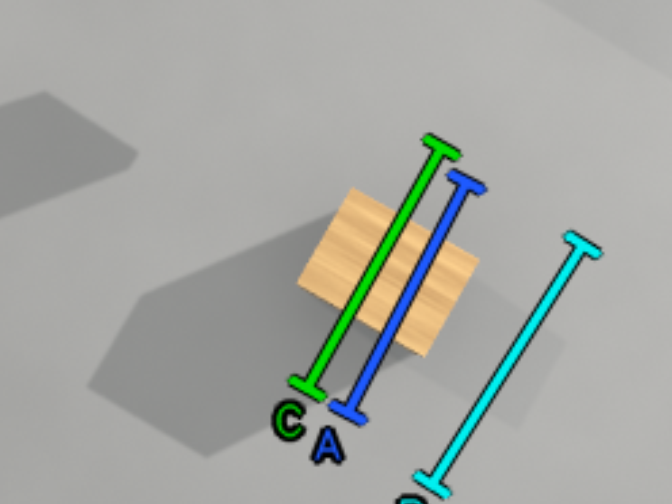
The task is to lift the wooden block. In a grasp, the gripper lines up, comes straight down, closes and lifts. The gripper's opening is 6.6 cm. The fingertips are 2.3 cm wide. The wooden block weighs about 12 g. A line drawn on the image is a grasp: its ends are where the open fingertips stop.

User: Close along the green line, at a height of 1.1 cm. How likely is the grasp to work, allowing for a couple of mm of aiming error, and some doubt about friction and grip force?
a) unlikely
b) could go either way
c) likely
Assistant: c
